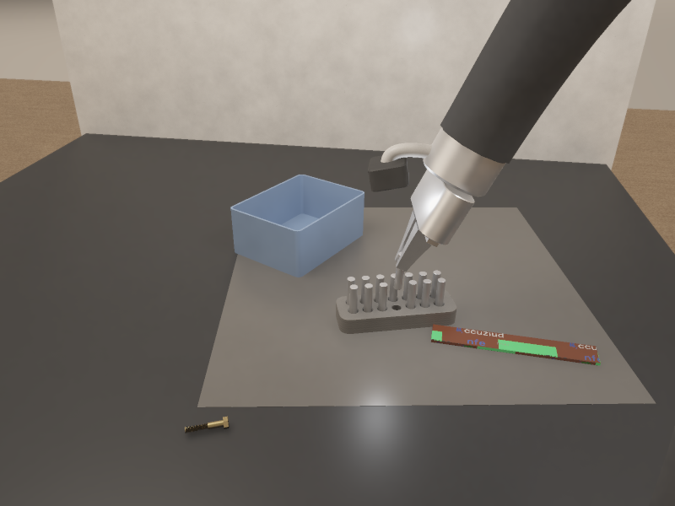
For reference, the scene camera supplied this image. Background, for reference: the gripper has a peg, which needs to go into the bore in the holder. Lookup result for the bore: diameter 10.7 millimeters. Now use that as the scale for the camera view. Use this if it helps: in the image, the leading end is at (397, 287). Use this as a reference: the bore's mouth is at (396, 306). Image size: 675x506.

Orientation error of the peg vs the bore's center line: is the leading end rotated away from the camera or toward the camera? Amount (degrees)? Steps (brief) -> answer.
If it were straight, the peg would be seen about 57° from end-on
It's seen about 56° from end-on
Its tail end leans 57 - 56 = 1° toward the camera, so its leading end points away from the camera
Answer: 1° away
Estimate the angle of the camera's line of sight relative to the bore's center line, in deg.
55
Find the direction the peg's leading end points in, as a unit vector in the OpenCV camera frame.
[-0.07, 0.86, 0.51]
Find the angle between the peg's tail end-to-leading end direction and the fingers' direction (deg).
23
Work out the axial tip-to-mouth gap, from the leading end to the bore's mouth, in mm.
25.3
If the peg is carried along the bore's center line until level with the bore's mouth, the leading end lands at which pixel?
(396, 306)
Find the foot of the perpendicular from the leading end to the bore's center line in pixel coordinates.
(397, 288)
